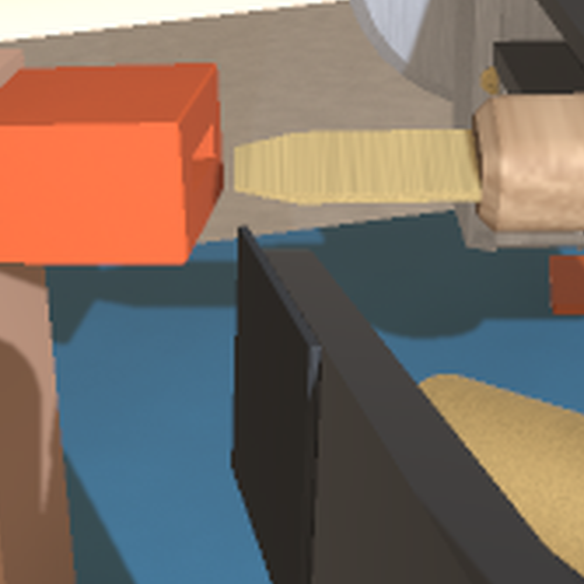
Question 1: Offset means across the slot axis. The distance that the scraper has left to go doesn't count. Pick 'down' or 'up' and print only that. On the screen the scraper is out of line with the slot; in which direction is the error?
down
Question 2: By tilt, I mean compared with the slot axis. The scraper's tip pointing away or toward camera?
toward
